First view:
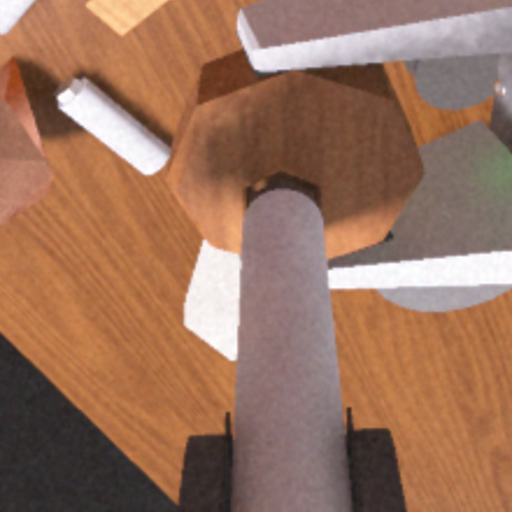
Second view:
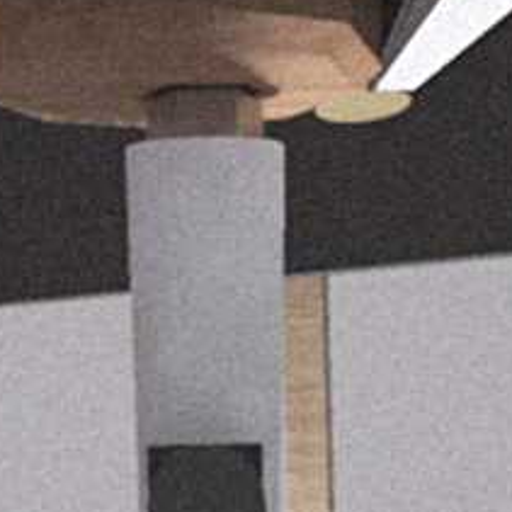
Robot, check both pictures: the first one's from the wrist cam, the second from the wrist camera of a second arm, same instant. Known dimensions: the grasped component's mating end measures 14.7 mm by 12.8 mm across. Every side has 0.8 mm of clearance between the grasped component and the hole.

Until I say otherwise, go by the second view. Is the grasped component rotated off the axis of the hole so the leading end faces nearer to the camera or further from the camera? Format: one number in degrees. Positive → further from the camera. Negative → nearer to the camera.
0
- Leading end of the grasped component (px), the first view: (282, 205)
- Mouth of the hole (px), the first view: (282, 204)
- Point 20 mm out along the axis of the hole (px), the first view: (284, 297)
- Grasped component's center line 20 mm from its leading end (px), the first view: (284, 297)
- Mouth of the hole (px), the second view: (204, 97)
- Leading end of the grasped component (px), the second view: (204, 99)
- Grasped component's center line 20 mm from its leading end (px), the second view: (206, 267)
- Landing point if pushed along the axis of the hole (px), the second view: (204, 97)
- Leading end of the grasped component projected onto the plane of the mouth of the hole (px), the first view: (282, 204)
